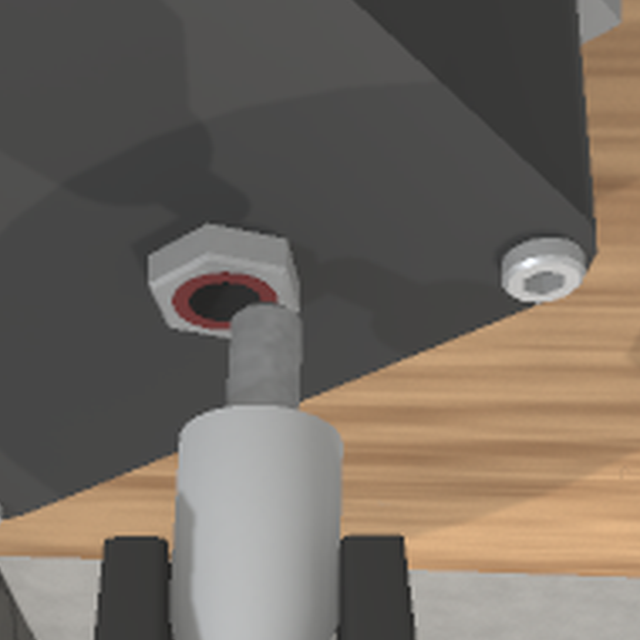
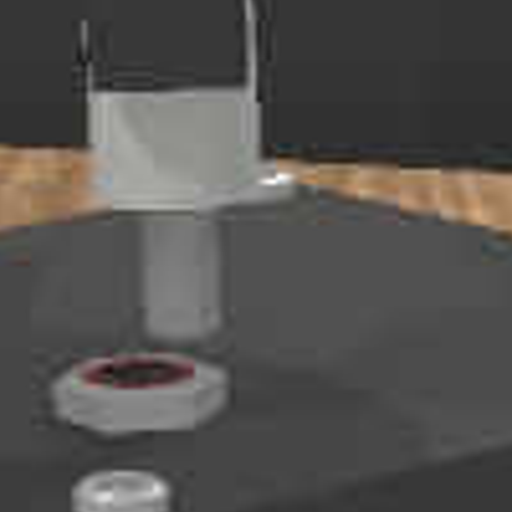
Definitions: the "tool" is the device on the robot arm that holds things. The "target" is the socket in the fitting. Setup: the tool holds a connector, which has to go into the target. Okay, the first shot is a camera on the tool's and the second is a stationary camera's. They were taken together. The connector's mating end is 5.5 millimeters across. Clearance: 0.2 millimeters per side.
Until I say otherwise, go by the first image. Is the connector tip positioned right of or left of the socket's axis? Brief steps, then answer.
Tip at (267, 315), socket at (225, 302)
Gap along the axis ≈ 3.5 mm
Pushed straight in, it lands at (266, 275)
Its miss has a component of 41.5 px right
Scale that way ≈ 12.56 px/mm
Offset = 41.5 / 12.56 = 3.3 mm
Answer: right
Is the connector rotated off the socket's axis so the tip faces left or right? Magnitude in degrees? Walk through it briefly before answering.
Tip at (267, 315)
20 mm back along its center line: (256, 554)
If it were straight, that would be at (269, 554)
The difference has a component of 13.8 px left
At about 13.52 px/mm, that's 13.8 / 13.52 = 1.0 mm
Its back end leans asin(1.0 / 20) = 3° that way, so its tip points right
Answer: right, 3°
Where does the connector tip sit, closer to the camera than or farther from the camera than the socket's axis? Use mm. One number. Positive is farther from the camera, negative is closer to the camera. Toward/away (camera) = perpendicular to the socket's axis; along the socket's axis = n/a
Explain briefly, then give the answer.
The first image: tip at (267, 315), socket at (225, 302)
The second image: tip at (183, 339), socket at (138, 373)
Let g be the gap along the axis, d the offset away from the first image's camera, and s the offset to the right in the first image
s ≈ 3.3 mm
In the first image it looks 1.0 mm out along the axis: 0.85 g + 0.53 d - 0.01 s = 1.0
In the second image it looks 3.5 mm across the axis (right is positive): -1.0 d - 0.1 s = 3.5
Solving: g = 3.6 mm, d = -3.8 mm
Answer: -3.8
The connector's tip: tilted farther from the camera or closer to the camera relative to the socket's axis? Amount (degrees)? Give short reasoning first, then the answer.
Tip at (267, 315)
20 mm back along its center line: (256, 554)
If it were straight, that would be at (269, 554)
The difference has a component of 0.2 px farther from the camera
At about 5.07 px/mm, that's 0.2 / 5.07 = 0.0 mm
Its back end leans asin(0.0 / 20) = 0° that way
Answer: 0°
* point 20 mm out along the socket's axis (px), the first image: (225, 530)
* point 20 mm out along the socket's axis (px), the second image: (125, 119)
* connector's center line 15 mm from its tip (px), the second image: (174, 143)
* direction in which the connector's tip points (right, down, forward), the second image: [0.08, 0.99, 0.14]
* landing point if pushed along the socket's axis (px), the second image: (186, 384)
